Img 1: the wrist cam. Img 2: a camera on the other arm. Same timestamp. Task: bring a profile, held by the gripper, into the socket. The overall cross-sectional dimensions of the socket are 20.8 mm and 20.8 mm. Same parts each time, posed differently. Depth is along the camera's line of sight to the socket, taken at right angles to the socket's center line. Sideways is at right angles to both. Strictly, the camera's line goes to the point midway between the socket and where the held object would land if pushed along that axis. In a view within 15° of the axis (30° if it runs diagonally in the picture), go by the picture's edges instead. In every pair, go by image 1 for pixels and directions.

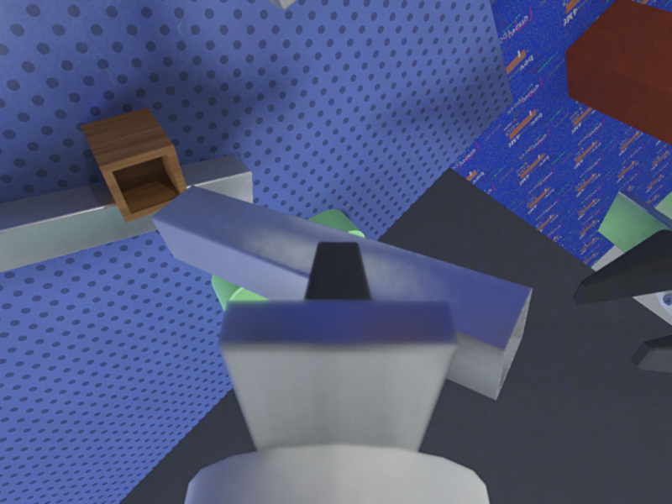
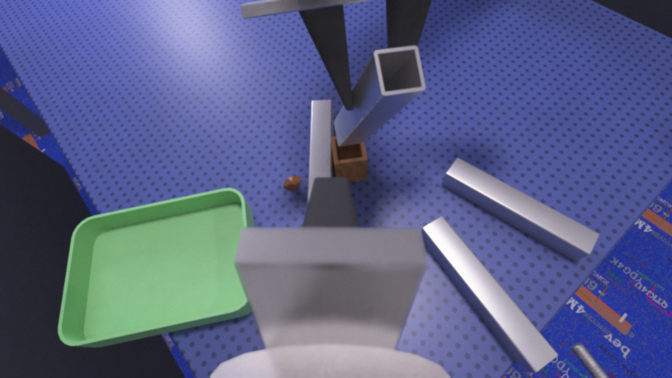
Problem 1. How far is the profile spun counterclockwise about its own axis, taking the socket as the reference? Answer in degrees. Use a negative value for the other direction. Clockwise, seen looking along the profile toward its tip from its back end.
5
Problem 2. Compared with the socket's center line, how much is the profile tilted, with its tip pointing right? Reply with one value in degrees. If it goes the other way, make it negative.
-25
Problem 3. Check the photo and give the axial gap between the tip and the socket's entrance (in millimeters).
29.3 mm

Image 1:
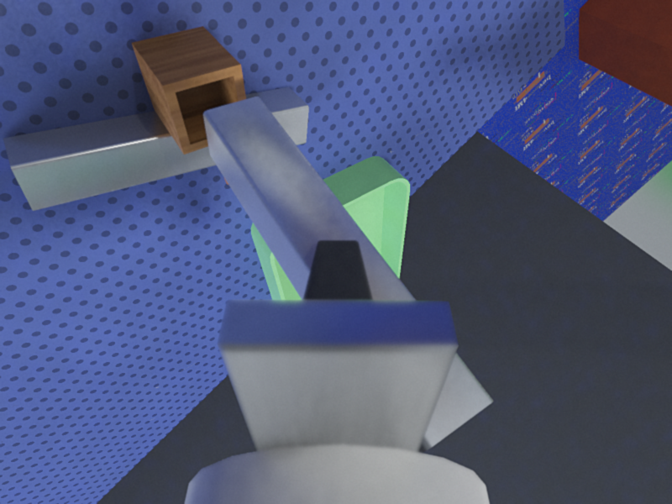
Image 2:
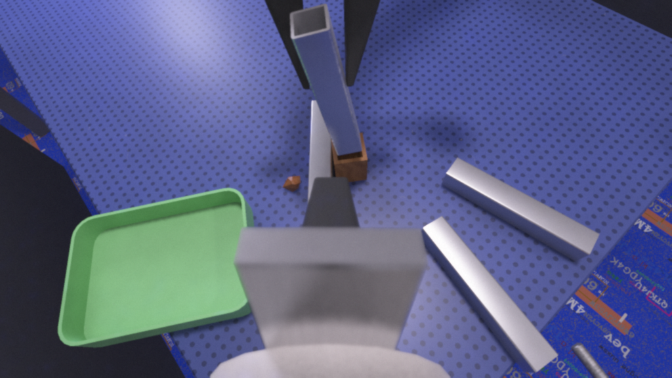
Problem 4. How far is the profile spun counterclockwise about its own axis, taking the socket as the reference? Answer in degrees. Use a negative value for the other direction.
-1
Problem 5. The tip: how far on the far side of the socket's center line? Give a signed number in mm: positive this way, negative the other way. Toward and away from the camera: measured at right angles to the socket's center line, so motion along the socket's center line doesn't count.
1.5
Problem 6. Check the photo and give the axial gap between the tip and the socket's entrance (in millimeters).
12.8 mm

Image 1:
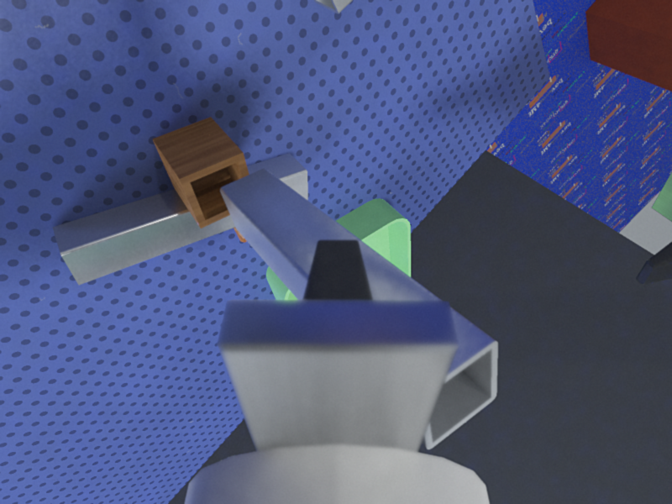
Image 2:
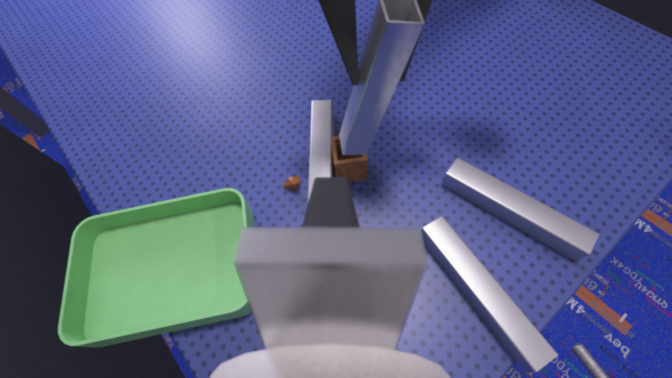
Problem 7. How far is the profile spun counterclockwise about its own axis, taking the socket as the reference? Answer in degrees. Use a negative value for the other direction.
1
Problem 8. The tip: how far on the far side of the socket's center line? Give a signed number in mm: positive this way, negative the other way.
-1.0
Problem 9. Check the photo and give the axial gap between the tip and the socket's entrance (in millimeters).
15.9 mm

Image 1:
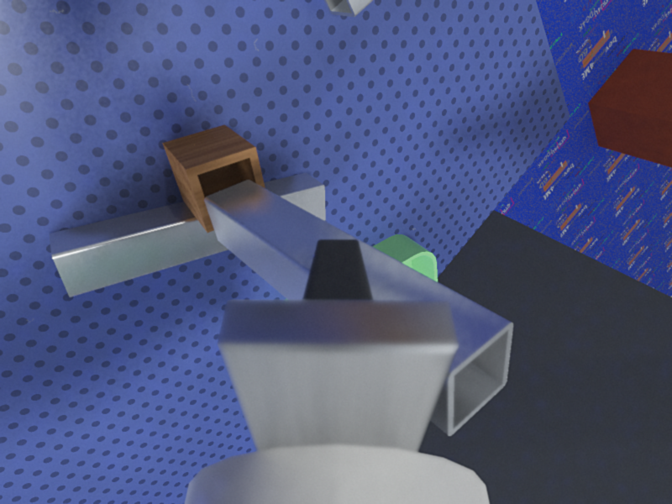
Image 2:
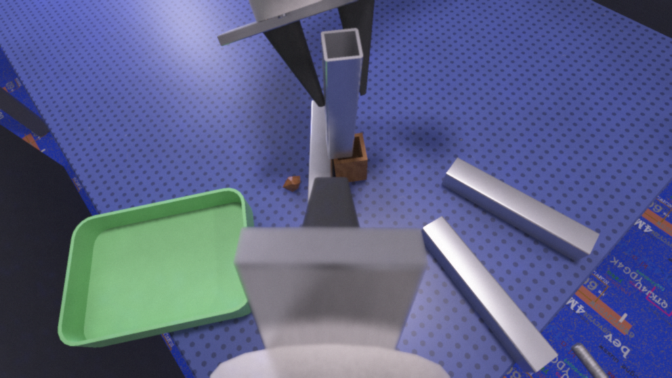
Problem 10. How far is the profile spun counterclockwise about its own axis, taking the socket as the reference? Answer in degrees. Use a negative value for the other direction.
0
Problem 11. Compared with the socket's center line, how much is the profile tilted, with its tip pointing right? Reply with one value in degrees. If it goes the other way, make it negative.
-6
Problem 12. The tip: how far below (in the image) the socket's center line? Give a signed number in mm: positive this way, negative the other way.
8.0
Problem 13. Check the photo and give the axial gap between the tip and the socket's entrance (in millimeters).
1.7 mm
